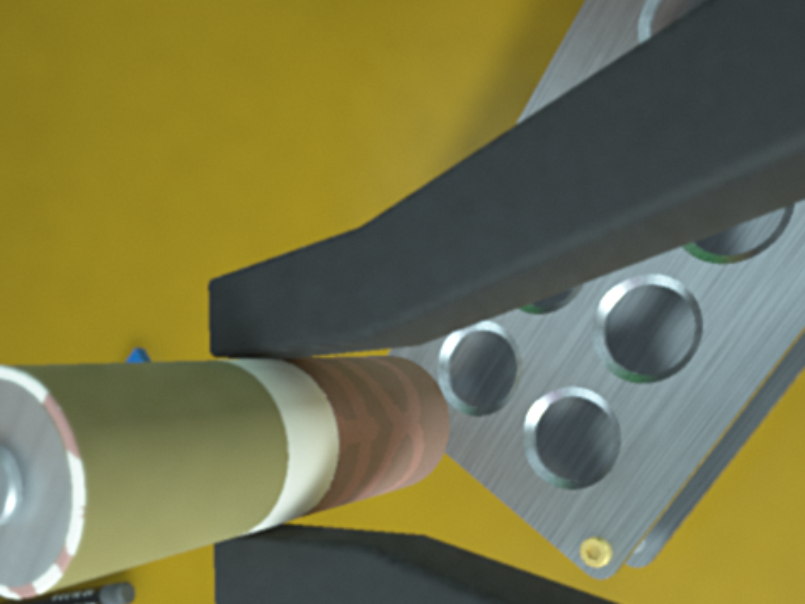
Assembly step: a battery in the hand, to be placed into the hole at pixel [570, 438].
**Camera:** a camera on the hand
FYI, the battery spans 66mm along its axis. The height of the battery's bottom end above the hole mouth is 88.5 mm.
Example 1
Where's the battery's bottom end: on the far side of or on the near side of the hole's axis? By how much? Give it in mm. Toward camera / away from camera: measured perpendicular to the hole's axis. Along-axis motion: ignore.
Near side, 14.9 mm
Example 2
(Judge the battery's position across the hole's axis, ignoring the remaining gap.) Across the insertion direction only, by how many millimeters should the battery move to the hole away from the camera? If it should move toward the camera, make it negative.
+14.9 mm
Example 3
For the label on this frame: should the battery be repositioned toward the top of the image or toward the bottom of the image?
Bottom
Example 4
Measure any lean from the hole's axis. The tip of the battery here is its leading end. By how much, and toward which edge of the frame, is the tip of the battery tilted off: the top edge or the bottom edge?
4° toward the top edge
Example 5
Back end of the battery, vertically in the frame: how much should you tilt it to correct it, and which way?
4°, up
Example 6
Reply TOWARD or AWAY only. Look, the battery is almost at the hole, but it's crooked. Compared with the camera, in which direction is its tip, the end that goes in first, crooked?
AWAY
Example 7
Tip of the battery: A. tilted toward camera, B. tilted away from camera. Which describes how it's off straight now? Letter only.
B
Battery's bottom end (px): [389, 422]
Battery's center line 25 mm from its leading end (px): [286, 438]
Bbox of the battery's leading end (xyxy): [332, 355, 450, 488]
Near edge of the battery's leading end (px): [450, 419]
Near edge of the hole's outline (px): [612, 437]
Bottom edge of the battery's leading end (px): [393, 488]
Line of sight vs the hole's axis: 25°
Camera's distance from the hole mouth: 20.8 cm
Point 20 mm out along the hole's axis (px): [527, 440]
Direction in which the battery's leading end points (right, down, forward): [0.57, -0.08, 0.82]
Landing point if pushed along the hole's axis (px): [637, 420]
